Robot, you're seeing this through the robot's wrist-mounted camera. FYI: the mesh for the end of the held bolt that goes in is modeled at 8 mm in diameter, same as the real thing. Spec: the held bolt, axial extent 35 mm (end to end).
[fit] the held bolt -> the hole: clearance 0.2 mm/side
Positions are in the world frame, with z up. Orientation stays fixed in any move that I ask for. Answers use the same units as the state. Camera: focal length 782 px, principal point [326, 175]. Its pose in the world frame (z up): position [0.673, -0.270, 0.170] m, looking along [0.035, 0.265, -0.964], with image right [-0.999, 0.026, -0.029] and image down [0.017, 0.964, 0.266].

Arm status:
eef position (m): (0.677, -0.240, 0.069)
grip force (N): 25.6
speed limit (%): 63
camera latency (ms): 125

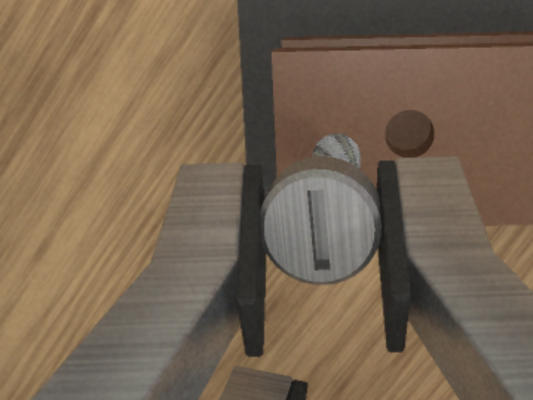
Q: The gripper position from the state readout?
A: (0.677, -0.240, 0.069)
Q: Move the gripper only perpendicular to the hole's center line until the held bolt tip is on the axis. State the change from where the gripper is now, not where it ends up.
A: (-0.012, -0.002, 0.000)
